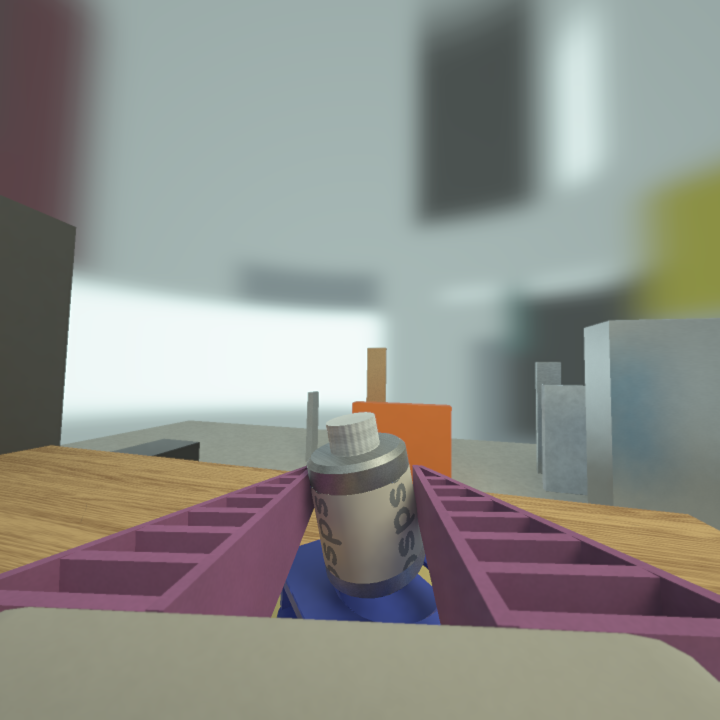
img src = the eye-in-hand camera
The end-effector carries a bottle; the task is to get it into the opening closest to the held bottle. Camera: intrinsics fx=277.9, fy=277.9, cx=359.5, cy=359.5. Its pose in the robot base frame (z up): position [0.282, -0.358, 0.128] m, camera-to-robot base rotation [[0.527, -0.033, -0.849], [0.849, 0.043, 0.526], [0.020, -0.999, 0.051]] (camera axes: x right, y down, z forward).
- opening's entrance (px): (388, 574)
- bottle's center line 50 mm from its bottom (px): (354, 441)
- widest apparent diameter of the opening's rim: 105 px
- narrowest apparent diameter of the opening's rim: 74 px
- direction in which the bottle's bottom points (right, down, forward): [0.18, 0.98, 0.01]
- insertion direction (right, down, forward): [-0.02, 1.00, -0.05]
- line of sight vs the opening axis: 55°
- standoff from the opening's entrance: 8.2 mm
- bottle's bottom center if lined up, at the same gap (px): (388, 554)
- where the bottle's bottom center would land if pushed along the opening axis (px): (375, 579)

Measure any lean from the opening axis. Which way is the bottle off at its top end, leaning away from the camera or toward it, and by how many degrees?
Toward the camera, 4°

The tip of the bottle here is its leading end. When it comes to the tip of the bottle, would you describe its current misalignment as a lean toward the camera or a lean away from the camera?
Away

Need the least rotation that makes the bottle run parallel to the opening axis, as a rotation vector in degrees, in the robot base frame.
[-11, 3, 0]

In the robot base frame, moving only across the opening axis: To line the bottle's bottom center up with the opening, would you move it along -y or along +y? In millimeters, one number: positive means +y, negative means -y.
6.5

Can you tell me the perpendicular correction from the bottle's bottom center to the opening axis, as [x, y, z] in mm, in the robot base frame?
[0.4, 6.5, 0.0]

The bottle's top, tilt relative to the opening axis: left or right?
left

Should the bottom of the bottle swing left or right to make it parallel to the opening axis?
left

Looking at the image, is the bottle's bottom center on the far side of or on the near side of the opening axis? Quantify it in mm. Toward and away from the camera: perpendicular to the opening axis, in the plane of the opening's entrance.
near side, 3.6 mm
